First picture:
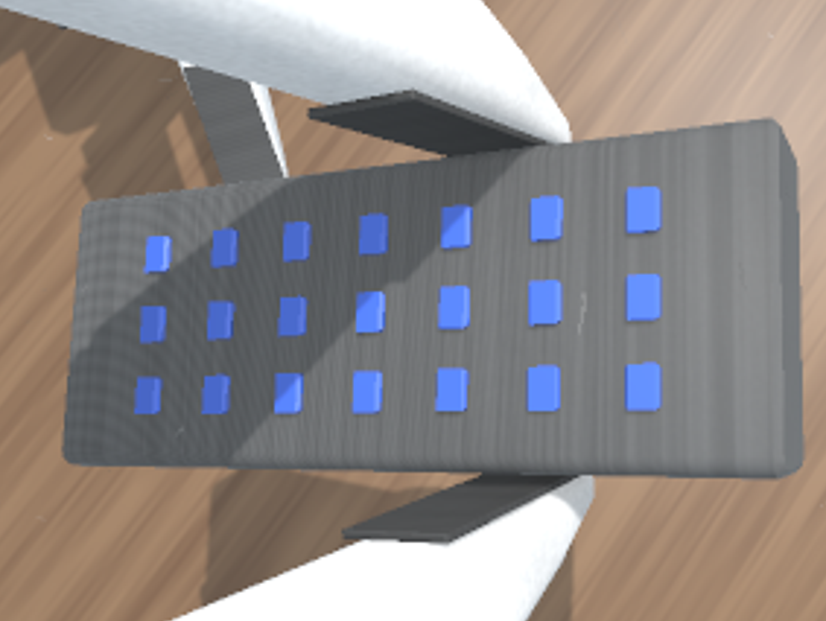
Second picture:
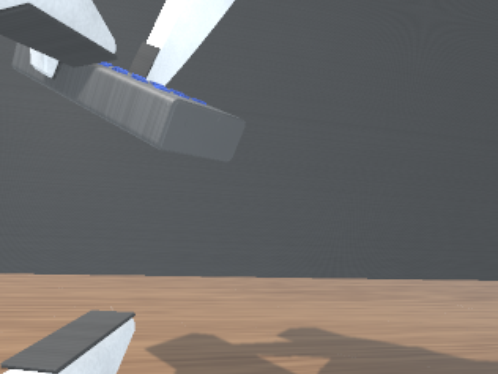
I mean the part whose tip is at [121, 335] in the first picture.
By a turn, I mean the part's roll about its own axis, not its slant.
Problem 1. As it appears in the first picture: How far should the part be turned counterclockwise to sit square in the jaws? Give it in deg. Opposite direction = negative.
+9
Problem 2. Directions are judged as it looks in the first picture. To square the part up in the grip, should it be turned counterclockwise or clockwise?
counterclockwise
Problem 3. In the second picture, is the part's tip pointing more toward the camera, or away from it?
toward
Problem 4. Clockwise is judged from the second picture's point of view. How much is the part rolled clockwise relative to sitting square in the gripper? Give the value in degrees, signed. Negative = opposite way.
-9
